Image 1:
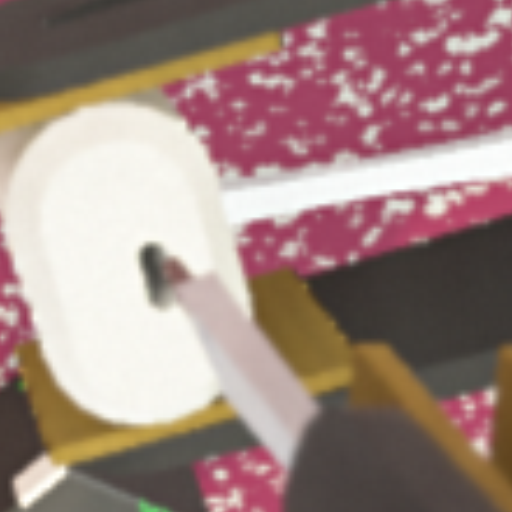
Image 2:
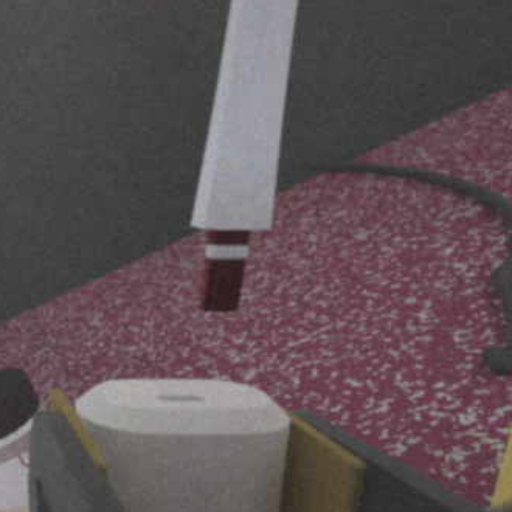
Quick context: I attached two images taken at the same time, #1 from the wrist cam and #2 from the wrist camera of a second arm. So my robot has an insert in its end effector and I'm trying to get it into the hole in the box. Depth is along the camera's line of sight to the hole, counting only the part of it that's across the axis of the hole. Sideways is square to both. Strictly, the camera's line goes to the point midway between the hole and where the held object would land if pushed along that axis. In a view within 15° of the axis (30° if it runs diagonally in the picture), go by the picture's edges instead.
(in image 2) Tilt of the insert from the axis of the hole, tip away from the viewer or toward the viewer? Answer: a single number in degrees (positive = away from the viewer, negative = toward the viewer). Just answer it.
2
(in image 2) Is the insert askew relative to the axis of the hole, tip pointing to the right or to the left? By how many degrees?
left, 3°
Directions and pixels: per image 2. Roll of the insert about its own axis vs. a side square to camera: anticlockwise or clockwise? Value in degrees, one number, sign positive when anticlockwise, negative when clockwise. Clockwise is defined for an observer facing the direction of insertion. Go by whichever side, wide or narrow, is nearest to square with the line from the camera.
33
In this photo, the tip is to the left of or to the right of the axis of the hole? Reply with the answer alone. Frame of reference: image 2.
right
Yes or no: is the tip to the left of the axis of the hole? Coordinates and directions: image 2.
no
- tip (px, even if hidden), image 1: (182, 286)
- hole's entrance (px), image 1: (157, 277)
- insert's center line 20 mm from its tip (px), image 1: (277, 407)
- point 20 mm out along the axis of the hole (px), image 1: (225, 402)
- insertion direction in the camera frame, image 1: [0.00, -0.24, 0.97]
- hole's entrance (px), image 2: (181, 397)
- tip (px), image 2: (218, 310)
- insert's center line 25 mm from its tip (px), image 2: (256, 52)
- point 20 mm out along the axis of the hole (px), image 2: (196, 208)
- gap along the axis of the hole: 1.0 cm
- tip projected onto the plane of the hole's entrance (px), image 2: (210, 398)
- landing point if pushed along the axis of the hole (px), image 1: (152, 234)
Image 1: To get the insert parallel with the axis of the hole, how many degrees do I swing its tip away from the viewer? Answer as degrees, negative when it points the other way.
-1
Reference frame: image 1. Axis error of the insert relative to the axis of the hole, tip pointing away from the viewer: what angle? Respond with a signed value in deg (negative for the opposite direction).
1
